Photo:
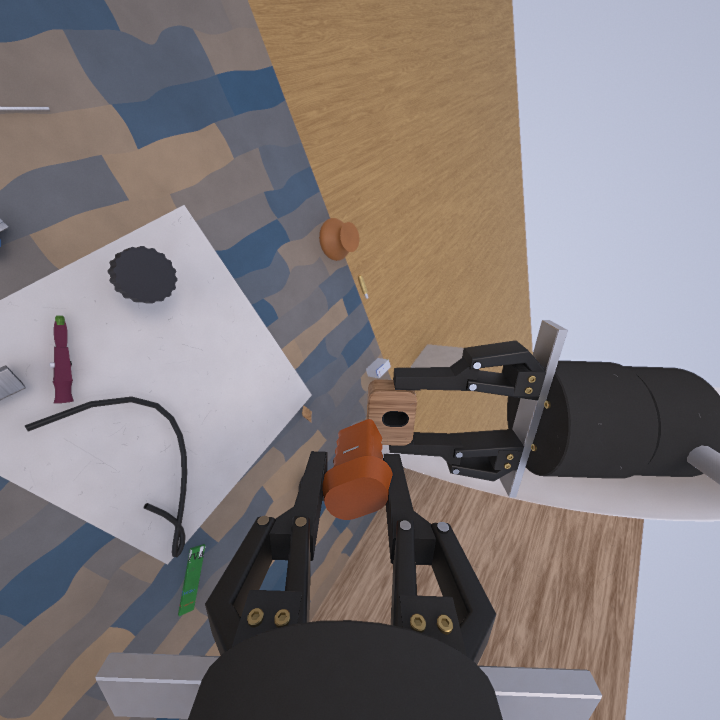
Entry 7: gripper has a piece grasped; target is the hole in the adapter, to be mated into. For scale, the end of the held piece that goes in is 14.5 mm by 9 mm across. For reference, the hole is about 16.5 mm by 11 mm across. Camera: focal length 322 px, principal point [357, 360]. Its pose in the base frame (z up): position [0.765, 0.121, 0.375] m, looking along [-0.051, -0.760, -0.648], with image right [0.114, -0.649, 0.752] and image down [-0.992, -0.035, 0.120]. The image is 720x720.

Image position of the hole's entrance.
[395, 419]
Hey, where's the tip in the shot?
[360, 425]
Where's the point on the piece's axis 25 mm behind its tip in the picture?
[359, 447]
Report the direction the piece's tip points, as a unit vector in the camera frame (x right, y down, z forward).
[0.05, -0.32, 0.95]
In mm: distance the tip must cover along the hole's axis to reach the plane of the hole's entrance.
1.9 mm
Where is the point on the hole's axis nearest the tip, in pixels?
[395, 420]
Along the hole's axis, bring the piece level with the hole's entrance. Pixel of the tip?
[360, 424]
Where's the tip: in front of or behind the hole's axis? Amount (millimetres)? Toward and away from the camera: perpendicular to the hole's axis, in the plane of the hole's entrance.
2.2 mm behind
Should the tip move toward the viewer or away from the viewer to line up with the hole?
Toward
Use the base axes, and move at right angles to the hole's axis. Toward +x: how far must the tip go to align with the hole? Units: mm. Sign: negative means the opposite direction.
6.4
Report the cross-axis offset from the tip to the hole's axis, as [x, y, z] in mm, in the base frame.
[6.4, -13.1, 18.0]
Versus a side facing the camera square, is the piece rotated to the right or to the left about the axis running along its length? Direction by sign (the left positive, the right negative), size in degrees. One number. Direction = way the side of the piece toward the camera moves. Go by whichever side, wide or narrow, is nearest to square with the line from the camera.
29
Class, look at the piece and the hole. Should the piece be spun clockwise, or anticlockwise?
clockwise
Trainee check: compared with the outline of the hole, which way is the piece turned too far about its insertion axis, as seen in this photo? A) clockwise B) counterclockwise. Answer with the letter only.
B
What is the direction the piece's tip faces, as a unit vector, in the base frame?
[0.27, -0.74, -0.62]
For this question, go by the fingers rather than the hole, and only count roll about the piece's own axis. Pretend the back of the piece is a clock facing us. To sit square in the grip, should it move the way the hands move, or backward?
It should move the way the hands move, 28°.
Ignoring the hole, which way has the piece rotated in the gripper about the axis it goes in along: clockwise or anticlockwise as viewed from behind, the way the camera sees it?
anticlockwise
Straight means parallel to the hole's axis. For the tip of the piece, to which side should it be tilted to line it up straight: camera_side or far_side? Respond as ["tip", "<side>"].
["tip", "camera_side"]
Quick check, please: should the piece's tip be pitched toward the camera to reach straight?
Yes
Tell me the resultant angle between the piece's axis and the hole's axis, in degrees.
6
